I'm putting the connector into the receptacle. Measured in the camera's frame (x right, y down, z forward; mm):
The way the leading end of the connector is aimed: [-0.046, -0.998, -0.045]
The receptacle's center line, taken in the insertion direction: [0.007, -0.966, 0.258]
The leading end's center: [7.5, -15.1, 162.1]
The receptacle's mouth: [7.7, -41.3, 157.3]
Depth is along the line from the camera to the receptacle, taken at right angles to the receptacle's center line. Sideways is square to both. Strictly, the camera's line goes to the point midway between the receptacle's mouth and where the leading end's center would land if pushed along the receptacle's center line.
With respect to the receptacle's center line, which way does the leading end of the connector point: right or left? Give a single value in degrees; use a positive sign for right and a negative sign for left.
-2
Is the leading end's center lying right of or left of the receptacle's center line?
Left
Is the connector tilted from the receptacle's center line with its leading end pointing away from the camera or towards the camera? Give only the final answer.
Towards
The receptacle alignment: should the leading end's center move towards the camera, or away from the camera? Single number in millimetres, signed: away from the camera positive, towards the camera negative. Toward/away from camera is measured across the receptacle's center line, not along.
-11.4
